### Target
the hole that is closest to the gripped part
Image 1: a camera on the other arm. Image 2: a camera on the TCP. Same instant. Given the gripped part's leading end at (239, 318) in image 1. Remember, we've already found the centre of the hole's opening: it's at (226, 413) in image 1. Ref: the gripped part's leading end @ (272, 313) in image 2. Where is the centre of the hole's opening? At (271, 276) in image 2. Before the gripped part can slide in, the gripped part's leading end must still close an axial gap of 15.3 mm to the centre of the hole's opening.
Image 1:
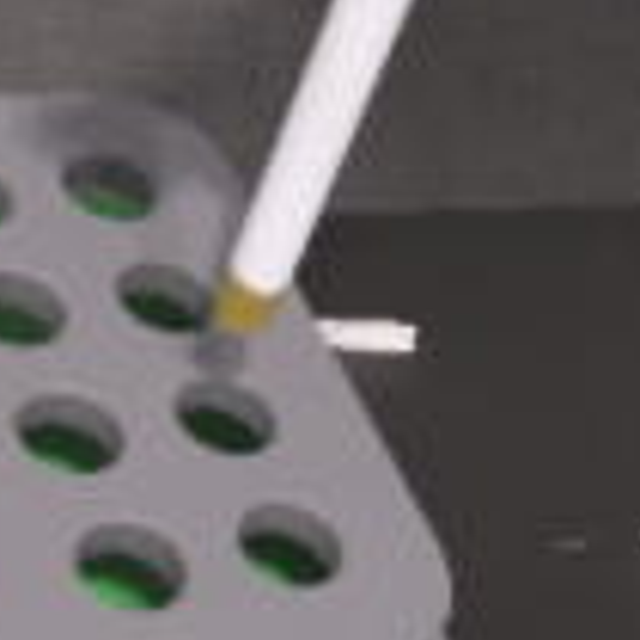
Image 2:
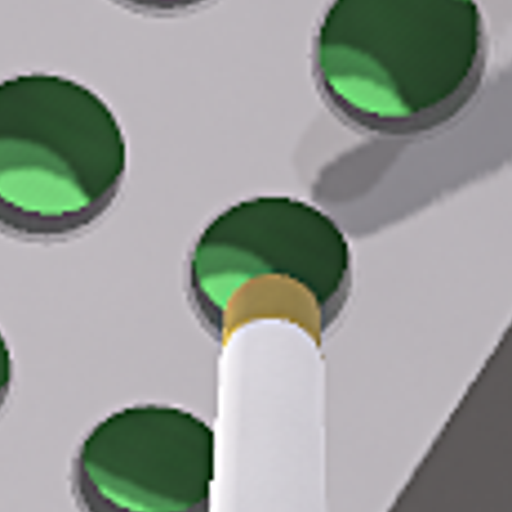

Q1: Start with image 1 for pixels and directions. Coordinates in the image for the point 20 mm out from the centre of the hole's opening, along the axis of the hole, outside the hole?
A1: (267, 304)
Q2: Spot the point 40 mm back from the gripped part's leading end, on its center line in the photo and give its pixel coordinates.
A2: (340, 76)
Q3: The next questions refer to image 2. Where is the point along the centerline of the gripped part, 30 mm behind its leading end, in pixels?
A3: (268, 505)
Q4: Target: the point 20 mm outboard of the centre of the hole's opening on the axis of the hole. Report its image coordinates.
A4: (275, 369)
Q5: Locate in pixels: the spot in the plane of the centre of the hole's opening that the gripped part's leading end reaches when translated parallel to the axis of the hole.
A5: (269, 246)
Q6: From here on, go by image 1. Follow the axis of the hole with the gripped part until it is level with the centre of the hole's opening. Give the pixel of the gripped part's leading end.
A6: (209, 401)
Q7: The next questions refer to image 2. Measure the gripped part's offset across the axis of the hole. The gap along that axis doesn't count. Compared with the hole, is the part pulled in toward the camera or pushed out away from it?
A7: Pulled in
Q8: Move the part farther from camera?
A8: Yes
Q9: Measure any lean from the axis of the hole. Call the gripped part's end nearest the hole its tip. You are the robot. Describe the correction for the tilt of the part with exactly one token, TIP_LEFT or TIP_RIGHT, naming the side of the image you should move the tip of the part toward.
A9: TIP_LEFT
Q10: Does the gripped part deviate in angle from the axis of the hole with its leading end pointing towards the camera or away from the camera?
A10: towards
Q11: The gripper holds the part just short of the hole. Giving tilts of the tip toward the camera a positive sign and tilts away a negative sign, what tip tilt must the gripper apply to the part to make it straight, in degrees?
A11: -3°
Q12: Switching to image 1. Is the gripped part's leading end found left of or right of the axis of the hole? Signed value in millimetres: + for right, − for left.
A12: -2.7
